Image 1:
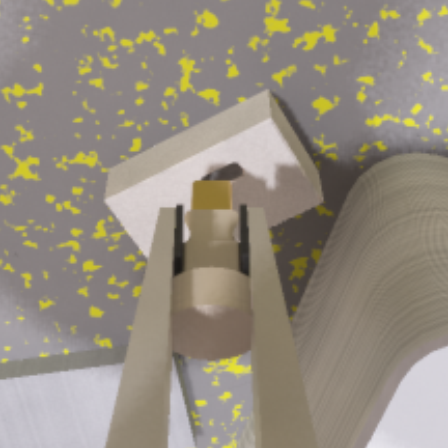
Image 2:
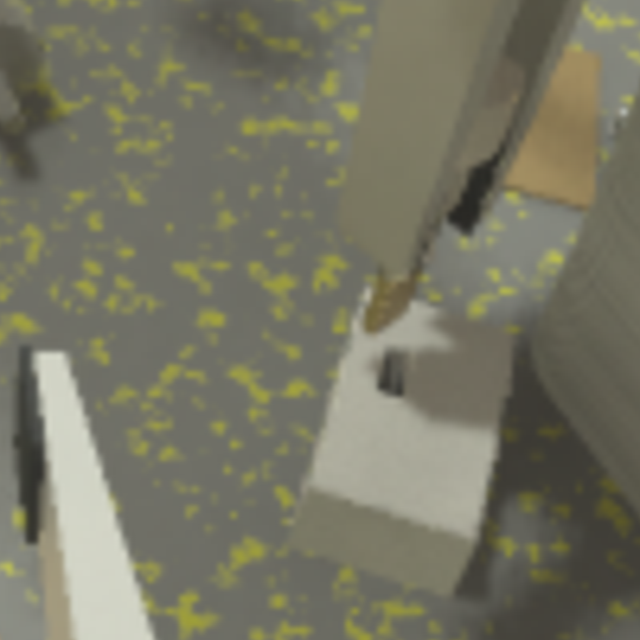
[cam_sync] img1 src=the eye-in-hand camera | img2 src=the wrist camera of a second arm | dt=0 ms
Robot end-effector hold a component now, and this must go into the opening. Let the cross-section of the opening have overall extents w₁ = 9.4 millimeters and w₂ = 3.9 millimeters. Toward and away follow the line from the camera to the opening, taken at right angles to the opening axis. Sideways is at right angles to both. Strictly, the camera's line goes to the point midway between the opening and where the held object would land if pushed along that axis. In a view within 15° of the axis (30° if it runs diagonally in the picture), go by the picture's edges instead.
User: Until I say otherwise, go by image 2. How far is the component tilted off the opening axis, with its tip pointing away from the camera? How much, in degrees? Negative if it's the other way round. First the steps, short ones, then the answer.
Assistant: If it were straight, the component would be seen about 47° from end-on
It's seen about 46° from end-on
Its tail end leans 47 - 46 = 1° towards the camera, so its tip points away from the camera
Final answer: +1

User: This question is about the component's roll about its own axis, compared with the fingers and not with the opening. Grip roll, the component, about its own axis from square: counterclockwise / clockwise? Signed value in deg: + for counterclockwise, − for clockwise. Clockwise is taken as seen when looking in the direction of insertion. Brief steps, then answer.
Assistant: Across its tip, its midline runs from (376,313) to (390,325)
Square in the fingers, that would run from (376,313) to (390,325)
So it's rolled about 0°
Final answer: 0

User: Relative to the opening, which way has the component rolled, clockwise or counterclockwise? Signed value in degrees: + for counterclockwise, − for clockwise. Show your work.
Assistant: Across its tip, its midline runs from (376,313) to (390,325)
Matched to the opening, that would run from (374,316) to (392,322)
So it's rolled about 30° clockwise
Final answer: -30
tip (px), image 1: (211,186)
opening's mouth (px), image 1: (222,177)
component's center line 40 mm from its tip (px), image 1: (211,308)
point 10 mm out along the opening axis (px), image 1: (222,202)
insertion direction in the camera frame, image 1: [0.00, -0.46, 0.89]
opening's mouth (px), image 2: (394,371)
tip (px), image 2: (383,319)
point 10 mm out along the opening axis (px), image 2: (412,325)
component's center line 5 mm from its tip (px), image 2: (392,295)
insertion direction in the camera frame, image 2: [-0.07, 0.74, 0.67]
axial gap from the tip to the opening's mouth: 9.5 mm
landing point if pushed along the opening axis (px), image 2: (366,363)
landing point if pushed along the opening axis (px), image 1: (211,163)

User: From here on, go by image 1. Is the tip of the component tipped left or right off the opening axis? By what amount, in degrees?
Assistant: 0°

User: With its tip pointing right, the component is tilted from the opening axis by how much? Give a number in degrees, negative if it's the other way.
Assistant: 0
